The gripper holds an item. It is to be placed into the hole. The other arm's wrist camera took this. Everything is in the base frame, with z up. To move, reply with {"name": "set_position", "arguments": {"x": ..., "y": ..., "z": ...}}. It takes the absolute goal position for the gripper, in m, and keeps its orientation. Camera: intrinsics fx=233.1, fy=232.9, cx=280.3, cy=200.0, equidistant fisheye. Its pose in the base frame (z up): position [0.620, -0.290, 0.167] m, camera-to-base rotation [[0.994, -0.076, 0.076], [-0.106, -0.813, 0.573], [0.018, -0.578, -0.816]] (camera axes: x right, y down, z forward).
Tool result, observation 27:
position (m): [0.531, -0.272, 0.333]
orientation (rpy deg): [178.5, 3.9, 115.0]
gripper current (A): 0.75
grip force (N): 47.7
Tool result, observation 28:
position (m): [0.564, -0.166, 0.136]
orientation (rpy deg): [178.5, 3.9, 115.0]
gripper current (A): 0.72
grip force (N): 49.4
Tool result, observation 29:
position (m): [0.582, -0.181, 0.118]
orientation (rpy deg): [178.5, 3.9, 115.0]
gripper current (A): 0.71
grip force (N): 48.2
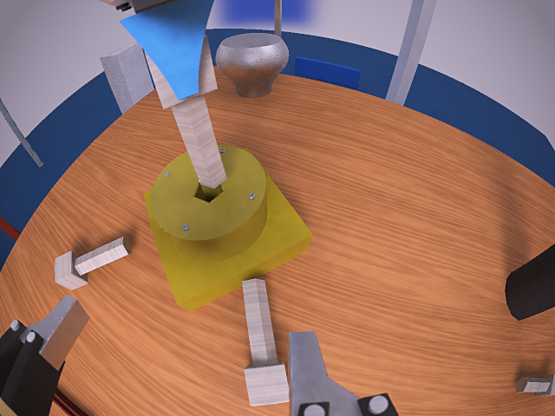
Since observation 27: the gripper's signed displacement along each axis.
[0.051, 0.091, -0.215]

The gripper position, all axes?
[0.582, -0.181, 0.118]

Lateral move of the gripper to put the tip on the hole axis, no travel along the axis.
{"name": "set_position", "arguments": {"x": 0.576, "y": -0.183, "z": 0.118}}
